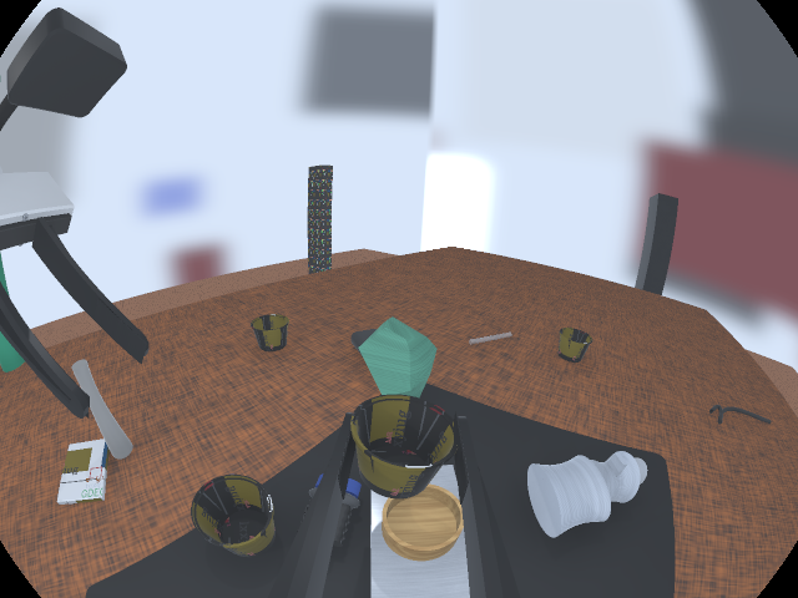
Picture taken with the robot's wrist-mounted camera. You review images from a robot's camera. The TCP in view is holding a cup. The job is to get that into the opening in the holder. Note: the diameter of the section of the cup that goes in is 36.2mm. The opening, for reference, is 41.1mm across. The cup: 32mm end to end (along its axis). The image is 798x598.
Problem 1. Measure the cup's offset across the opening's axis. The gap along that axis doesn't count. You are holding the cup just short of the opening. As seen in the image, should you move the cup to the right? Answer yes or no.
Yes
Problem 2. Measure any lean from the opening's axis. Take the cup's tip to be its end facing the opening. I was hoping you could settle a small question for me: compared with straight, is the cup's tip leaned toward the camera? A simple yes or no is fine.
Yes
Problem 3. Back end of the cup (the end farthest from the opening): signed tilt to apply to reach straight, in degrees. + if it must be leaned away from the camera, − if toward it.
-4.1°
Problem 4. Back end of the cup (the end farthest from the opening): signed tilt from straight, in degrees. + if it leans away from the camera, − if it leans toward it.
4.1°
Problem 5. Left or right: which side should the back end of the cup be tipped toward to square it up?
Left
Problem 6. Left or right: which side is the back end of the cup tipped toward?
Right
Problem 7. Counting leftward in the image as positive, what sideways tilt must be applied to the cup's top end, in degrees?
6.3°
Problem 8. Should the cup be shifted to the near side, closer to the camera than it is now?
Yes
